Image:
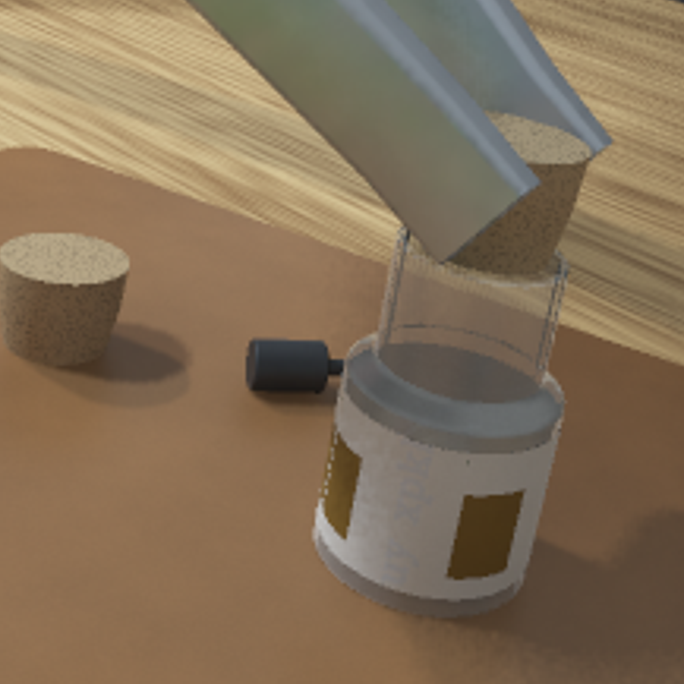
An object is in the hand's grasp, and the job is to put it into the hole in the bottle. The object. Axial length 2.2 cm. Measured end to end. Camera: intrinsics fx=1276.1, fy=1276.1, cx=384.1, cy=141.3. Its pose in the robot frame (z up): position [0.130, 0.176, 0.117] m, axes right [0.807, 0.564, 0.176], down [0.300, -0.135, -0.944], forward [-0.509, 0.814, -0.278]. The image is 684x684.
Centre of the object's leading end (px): [483, 247]
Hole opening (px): [483, 248]
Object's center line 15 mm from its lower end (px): [499, 173]
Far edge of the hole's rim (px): [488, 223]
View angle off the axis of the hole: 70°
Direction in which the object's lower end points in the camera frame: [-0.18, 0.94, 0.28]
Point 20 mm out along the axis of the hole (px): [504, 148]

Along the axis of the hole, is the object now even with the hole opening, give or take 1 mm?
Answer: Yes
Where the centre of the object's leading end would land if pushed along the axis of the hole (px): [483, 248]

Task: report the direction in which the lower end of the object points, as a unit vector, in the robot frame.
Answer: [0.00, 0.00, -1.00]

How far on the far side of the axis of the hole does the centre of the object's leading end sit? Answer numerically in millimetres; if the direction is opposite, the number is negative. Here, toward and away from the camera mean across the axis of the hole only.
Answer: -0.1

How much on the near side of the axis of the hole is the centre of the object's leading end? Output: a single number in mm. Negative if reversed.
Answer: +0.1

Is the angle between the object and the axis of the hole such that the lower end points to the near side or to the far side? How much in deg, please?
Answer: 0°

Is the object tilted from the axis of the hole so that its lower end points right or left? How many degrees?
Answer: 0°

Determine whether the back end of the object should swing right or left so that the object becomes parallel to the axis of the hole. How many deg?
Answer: 0°
